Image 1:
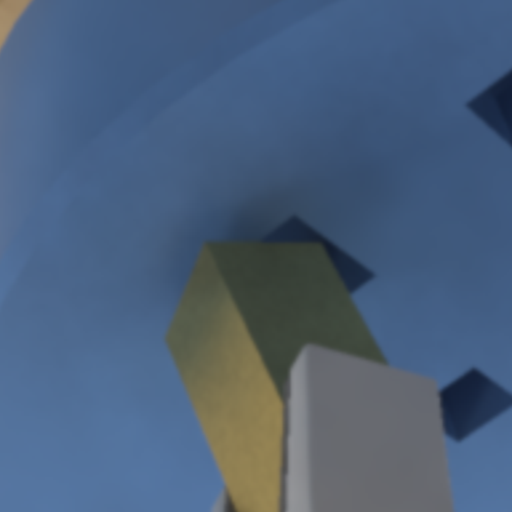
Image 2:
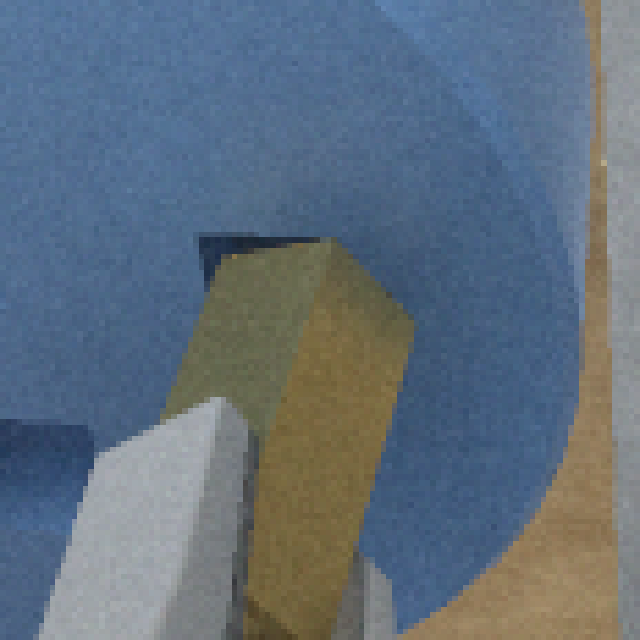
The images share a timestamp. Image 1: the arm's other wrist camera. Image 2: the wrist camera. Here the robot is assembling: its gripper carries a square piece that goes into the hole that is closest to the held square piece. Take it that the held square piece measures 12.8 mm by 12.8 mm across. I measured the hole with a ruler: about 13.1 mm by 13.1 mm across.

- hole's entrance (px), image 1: [287, 281]
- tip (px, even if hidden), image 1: [240, 285]
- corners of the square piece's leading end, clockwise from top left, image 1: [206, 241], [309, 243], [271, 326], [170, 327]
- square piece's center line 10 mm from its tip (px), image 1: [275, 358]
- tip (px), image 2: [321, 283]
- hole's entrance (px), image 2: [275, 286]
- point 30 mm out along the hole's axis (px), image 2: [198, 609]
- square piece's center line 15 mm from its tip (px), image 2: [268, 444]
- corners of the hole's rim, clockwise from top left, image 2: [194, 233], [339, 239], [354, 338], [215, 330]
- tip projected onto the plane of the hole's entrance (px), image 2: [324, 269]
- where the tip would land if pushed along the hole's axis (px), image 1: [237, 274]
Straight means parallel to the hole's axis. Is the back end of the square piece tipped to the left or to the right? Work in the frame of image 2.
left
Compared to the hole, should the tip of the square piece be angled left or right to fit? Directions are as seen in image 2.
Left.
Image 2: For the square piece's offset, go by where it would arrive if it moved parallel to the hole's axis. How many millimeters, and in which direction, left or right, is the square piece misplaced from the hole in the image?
3.9 mm, right
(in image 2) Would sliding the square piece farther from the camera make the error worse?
No
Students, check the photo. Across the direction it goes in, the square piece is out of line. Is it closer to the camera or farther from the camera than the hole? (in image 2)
Closer
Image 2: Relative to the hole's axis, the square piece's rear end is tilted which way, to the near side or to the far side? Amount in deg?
far side, 10°
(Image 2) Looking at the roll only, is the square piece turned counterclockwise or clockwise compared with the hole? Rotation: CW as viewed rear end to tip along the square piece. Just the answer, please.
counterclockwise
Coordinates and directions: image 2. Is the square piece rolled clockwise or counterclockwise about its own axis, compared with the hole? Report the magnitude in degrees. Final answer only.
counterclockwise, 28°
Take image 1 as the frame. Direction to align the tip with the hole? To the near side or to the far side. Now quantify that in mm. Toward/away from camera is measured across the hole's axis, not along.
far side, 2.6 mm
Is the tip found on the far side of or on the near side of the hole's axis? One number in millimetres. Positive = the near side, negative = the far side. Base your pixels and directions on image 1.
2.6
